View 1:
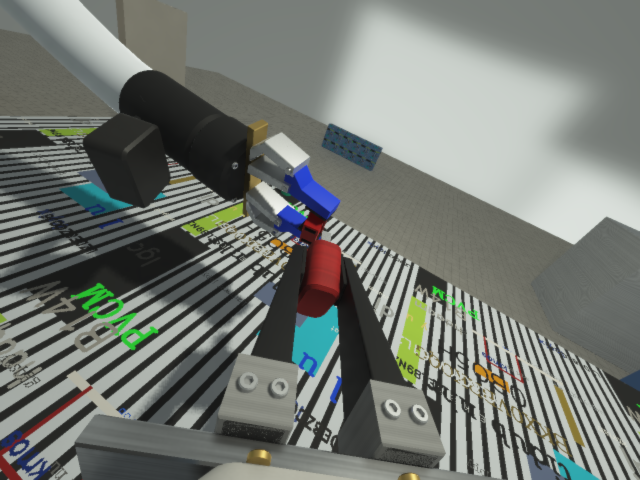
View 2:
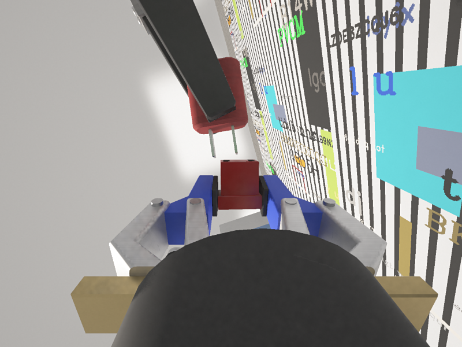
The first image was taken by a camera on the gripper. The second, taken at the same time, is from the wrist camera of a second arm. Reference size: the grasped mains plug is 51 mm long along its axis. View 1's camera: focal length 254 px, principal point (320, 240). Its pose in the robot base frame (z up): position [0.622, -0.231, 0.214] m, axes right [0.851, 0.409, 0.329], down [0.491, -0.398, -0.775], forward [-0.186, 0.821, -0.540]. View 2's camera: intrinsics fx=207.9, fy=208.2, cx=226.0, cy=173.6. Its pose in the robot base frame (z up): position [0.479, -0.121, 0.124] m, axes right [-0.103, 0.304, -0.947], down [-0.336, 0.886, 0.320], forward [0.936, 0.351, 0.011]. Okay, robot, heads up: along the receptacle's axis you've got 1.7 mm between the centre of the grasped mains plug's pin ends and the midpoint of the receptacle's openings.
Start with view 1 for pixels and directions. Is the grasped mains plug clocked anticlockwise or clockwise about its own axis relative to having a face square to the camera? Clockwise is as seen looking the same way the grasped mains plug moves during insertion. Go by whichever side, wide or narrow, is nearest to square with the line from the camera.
clockwise

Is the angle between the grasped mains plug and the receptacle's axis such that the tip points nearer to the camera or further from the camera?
further

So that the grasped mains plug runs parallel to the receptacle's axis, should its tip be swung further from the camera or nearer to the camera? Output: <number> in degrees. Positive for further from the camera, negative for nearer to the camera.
-8.2

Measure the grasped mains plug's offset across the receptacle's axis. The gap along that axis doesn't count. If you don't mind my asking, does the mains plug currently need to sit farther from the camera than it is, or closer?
farther

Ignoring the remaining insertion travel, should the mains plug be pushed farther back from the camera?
Yes.

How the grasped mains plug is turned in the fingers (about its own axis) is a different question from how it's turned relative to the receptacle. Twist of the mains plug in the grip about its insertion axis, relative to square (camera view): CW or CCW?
CW

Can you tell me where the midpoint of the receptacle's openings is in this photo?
(308, 236)

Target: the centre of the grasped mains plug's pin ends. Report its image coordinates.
(322, 238)

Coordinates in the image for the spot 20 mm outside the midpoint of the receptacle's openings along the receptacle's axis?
(297, 257)

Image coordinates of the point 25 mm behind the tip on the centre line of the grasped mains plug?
(319, 266)

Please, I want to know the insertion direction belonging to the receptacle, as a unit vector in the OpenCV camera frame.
[0.33, -0.70, 0.63]

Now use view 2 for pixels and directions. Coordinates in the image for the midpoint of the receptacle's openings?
(238, 160)

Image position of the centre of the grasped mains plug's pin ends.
(225, 155)

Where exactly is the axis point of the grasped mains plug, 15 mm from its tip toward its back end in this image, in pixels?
(221, 129)

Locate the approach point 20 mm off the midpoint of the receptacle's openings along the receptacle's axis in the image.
(238, 120)

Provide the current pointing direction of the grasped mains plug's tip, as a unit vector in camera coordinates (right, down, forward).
[0.14, 0.99, -0.05]

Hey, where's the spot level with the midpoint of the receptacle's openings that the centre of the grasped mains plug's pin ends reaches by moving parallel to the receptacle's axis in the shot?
(225, 158)

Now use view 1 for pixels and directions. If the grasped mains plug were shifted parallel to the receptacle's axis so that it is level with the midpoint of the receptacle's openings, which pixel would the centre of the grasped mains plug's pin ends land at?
(323, 236)

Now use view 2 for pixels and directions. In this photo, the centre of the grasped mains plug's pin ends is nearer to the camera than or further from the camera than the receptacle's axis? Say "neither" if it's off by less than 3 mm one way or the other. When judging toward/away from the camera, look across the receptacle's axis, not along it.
further
